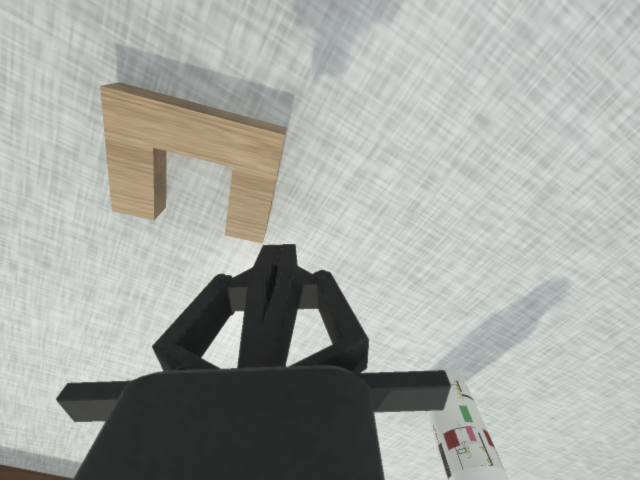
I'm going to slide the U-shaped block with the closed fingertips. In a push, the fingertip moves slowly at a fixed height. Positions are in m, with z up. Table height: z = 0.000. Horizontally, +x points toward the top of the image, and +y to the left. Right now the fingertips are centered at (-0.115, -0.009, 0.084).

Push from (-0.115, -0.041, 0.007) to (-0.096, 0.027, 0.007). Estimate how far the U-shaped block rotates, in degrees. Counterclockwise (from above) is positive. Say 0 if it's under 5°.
0
